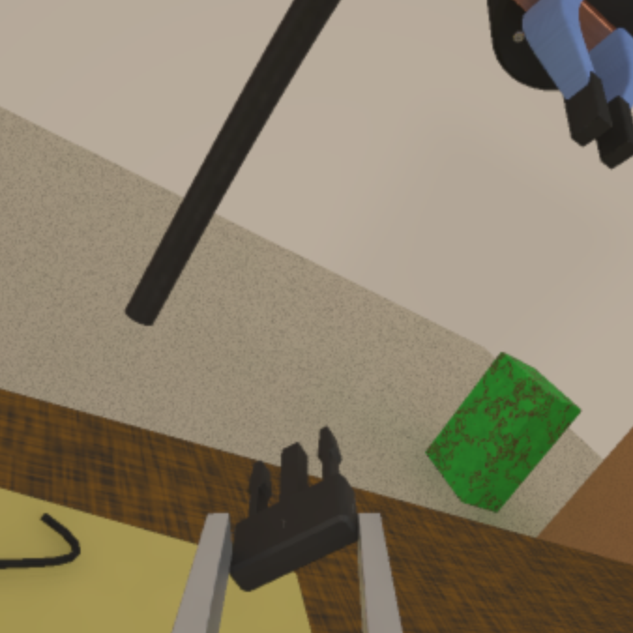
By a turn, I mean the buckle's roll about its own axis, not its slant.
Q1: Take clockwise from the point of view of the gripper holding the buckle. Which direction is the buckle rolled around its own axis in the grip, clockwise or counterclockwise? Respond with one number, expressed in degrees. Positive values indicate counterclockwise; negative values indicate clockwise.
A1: 29
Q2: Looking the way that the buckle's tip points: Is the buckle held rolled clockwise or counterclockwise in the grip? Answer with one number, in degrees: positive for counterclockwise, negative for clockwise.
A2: 29
